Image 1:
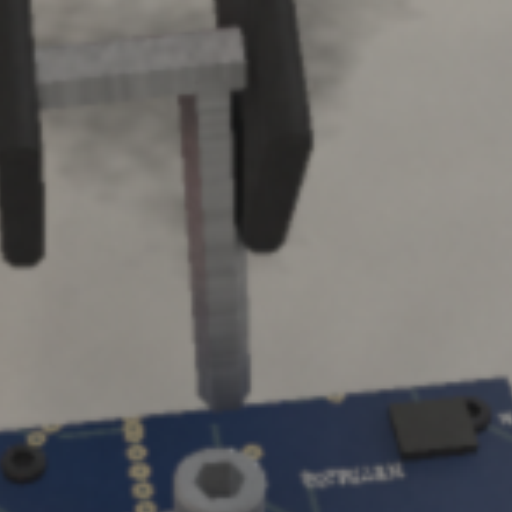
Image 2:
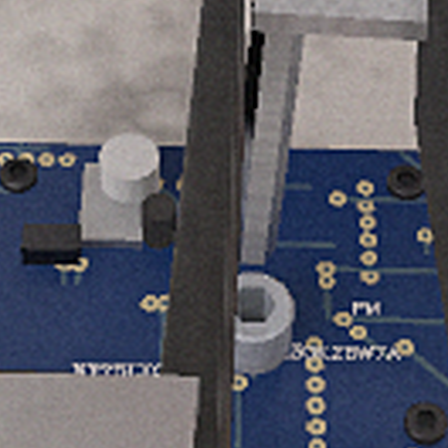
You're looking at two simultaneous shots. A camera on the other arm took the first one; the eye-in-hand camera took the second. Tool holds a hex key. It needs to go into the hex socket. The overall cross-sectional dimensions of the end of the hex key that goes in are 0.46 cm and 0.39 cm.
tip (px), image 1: (224, 395)
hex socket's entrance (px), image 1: (219, 479)
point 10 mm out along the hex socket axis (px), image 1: (220, 403)
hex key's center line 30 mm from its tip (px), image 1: (210, 108)
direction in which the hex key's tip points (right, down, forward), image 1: [0.03, 0.66, 0.75]
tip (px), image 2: (251, 248)
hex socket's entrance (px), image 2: (253, 304)
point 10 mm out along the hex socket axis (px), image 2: (255, 246)
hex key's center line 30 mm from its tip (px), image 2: (276, 38)
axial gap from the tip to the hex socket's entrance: 10.4 mm
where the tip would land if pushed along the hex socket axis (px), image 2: (249, 308)
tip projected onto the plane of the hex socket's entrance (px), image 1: (223, 475)
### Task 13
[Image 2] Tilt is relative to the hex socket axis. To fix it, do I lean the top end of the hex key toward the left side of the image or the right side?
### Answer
Left side
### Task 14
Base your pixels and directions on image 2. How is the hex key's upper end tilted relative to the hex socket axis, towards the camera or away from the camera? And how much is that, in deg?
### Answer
0°
